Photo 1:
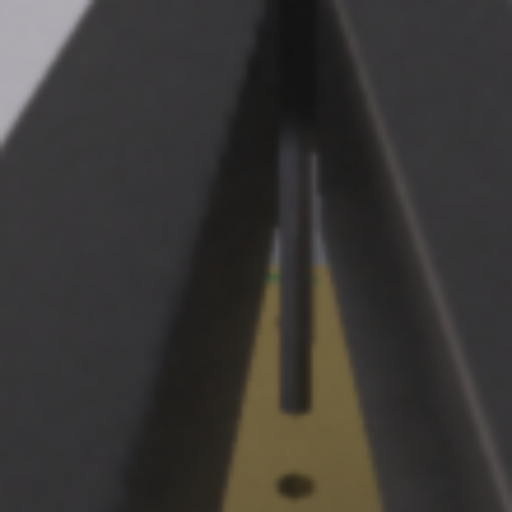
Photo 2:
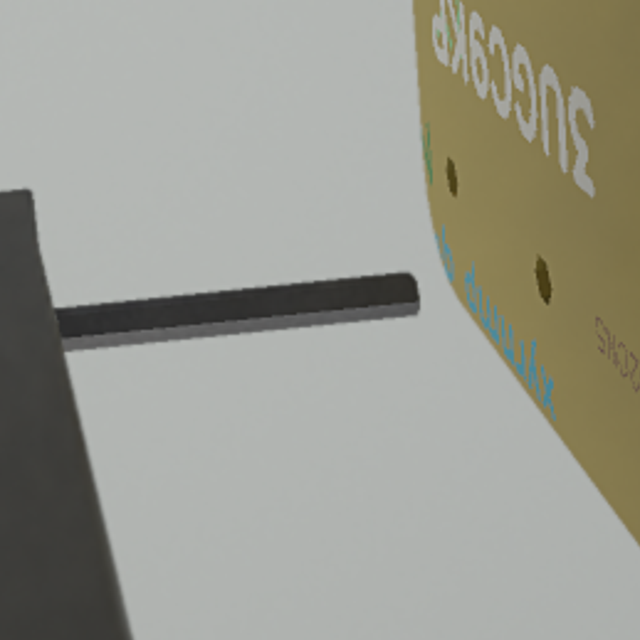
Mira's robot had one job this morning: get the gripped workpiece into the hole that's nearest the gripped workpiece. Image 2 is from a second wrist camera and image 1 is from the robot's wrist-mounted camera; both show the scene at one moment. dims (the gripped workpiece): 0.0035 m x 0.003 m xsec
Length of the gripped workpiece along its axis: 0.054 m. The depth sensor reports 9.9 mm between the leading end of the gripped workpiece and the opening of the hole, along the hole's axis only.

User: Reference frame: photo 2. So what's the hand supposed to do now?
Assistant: It's lined up and straight, so guide it straight in.

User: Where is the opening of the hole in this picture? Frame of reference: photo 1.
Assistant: (294, 486)

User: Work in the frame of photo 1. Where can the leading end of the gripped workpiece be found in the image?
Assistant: (295, 407)

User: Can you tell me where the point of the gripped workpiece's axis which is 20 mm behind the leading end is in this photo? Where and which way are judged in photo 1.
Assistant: (296, 225)

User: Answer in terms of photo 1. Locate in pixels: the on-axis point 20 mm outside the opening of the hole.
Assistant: (295, 319)

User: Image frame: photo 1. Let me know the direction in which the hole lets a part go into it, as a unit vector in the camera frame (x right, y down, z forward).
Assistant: [0.00, 0.92, 0.39]

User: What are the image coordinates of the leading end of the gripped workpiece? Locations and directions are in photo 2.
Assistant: (415, 293)

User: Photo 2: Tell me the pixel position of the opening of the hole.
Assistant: (543, 280)

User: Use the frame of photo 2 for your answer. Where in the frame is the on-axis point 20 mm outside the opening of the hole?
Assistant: (285, 307)

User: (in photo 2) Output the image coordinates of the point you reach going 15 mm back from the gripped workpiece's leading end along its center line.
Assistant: (222, 313)

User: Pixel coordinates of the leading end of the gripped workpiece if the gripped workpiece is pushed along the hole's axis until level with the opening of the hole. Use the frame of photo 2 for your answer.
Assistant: (543, 279)

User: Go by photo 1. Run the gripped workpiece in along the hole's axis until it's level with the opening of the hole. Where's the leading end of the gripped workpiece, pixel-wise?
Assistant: (295, 486)
